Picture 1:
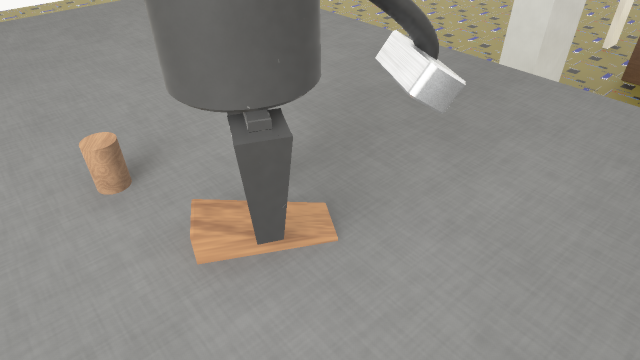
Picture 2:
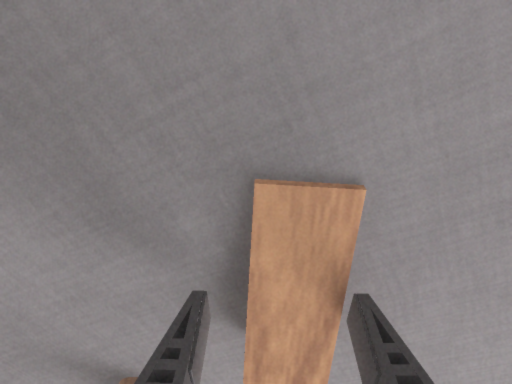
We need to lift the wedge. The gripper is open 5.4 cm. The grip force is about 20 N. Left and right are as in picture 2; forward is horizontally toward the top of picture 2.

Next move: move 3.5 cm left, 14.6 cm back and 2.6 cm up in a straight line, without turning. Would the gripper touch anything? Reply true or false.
true
